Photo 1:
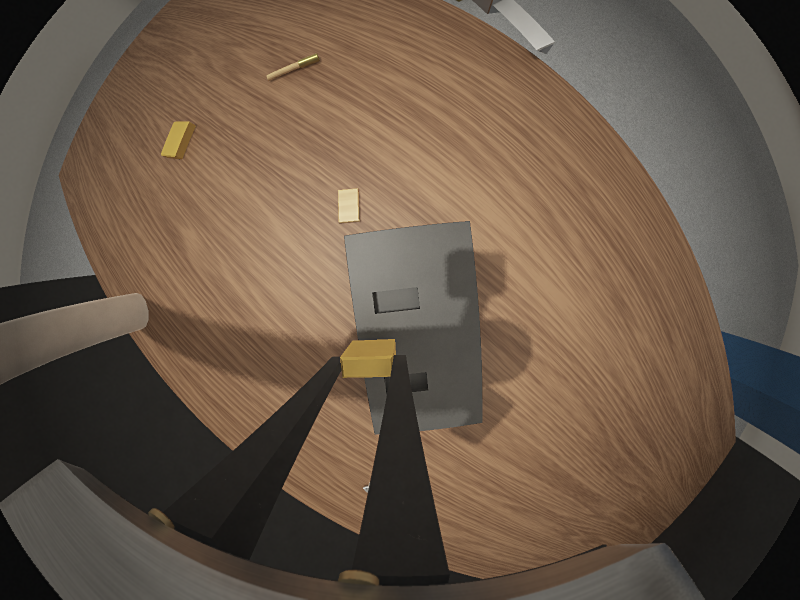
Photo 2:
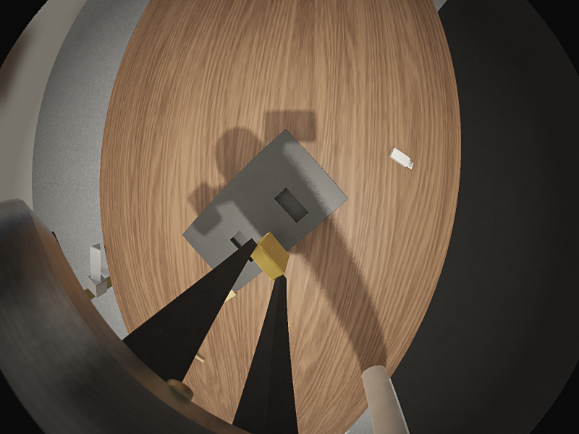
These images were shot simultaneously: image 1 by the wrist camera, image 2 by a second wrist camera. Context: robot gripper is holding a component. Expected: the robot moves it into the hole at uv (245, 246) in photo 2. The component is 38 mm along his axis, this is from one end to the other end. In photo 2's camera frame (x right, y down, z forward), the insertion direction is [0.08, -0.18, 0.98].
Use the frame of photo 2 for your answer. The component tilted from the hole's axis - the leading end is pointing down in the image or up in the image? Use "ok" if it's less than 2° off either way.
ok

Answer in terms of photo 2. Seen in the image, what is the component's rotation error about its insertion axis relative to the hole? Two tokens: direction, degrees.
clockwise 3.6

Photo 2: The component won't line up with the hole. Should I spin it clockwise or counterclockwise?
Spin it 3.6° counterclockwise.

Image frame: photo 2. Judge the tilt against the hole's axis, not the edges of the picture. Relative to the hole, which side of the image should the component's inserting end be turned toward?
Left

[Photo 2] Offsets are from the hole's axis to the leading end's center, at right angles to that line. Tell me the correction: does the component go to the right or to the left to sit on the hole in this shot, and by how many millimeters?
To the left, 31.1 millimeters

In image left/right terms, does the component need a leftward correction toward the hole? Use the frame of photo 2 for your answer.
Yes

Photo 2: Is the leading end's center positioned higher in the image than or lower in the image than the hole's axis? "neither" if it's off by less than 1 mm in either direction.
higher

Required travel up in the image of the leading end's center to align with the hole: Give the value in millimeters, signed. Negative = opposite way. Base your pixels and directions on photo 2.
-5.7
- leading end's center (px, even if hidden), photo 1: (374,348)
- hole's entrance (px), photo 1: (396,300)
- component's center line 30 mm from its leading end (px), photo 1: (368,362)
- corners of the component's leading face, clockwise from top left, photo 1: (354,341), (393,340), (394,353), (355,355)
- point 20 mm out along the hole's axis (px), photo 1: (394,305)
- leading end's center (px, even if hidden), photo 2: (275,246)
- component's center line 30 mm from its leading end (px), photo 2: (268,259)
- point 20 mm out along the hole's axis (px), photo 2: (239,253)
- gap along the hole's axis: 13.9 mm
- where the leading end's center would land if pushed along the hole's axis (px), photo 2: (277,242)
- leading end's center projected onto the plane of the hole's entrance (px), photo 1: (376,342)

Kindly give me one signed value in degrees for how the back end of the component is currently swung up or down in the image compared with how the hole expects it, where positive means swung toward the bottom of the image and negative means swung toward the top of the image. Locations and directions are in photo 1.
-2.0°

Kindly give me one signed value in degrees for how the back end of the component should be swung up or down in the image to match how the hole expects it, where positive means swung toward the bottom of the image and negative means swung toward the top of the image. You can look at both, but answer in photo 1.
+2.0°

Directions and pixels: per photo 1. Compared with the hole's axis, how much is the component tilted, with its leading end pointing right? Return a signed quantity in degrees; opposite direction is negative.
-0.7
